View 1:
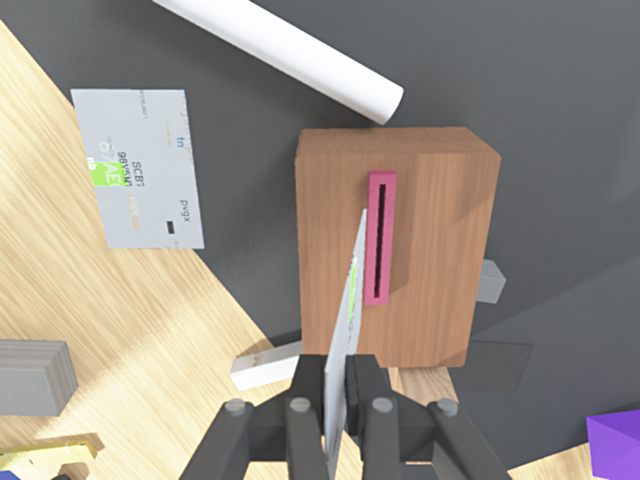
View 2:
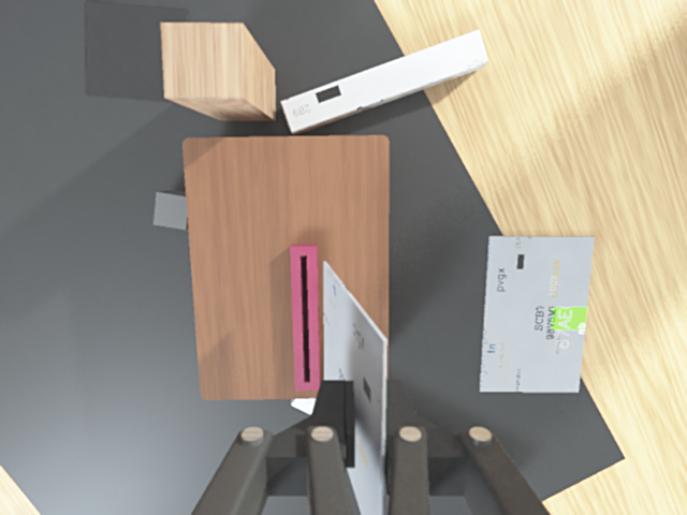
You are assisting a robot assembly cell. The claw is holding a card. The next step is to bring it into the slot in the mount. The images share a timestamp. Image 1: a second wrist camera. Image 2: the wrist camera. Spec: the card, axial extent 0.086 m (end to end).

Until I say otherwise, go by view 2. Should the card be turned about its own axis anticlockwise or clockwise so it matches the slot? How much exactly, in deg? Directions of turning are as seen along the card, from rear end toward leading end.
1° anticlockwise

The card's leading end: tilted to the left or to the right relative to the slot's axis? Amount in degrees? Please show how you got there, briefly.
Leading end at [325, 330]
50 mm back along its center line: [350, 386]
If it were straight, that would be at [318, 388]
The difference has a component of 31.1 px to the right
At about 3.52 px/mm, that's 31.1 / 3.52 = 8.8 mm
Its rear end leans asin(8.8 / 50) = 10° that way, so its leading end points to the left
=> 10° left

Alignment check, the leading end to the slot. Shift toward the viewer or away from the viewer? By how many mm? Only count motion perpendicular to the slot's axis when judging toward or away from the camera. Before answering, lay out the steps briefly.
View 2: leading end at [325, 330], slot at [305, 320]
View 1: leading end at [362, 270], slot at [379, 244]
Let g be the gap along the axis, d the offset away from view 2's camera, and s the offset to the right in view 2
s ≈ 8.5 mm
In view 2 it looks 1.7 mm out along the axis: 0.32 g + 0.95 d - 0.06 s = 1.7
In view 1 it looks 8.4 mm out along the axis: 0.48 g - 0.78 d - 0.39 s = 8.4
Solving: g = 18.2 mm, d = -3.8 mm
=> 3.8 mm away

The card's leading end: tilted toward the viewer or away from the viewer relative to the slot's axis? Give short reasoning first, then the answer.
Leading end at [325, 330]
50 mm back along its center line: [350, 386]
If it were straight, that would be at [318, 388]
The difference has a component of 5.5 px toward the viewer
At about 3.3 px/mm, that's 5.5 / 3.3 = 1.7 mm
Its rear end leans asin(1.7 / 50) = 2° that way, so its leading end points away from the viewer
=> Away
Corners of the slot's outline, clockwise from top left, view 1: [379, 184], [386, 184], [379, 297], [373, 297]
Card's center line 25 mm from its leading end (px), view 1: [355, 306]
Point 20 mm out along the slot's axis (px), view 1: [385, 268]
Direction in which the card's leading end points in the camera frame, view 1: [0.18, -0.45, 0.87]
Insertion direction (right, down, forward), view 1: [0.00, -0.46, 0.89]
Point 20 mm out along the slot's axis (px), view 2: [301, 336]
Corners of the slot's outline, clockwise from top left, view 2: [300, 255], [306, 255], [310, 382], [303, 382]
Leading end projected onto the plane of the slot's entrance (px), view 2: [326, 315]
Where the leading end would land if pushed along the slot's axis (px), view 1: [358, 248]
